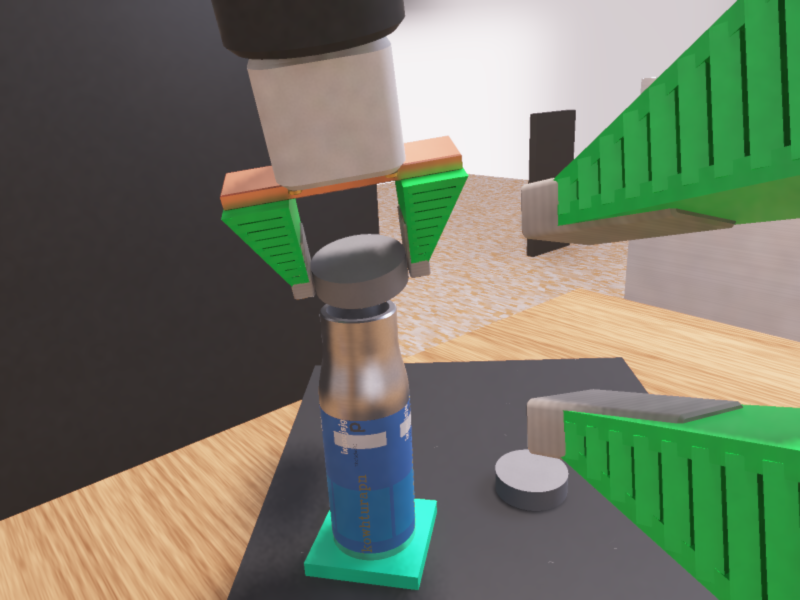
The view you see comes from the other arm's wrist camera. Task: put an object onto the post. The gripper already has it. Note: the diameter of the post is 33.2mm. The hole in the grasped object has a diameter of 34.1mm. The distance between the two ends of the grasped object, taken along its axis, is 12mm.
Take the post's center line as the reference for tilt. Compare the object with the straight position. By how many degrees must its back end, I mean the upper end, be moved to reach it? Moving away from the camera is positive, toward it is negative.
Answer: +14°
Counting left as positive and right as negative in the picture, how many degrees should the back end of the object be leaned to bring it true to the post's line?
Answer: -6°
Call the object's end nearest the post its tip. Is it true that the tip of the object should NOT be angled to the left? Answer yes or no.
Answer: no
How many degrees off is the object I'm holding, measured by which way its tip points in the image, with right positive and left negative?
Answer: 6°
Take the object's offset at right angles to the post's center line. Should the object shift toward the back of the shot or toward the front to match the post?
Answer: Toward the back
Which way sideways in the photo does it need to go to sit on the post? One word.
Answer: left
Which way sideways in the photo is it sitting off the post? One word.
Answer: right
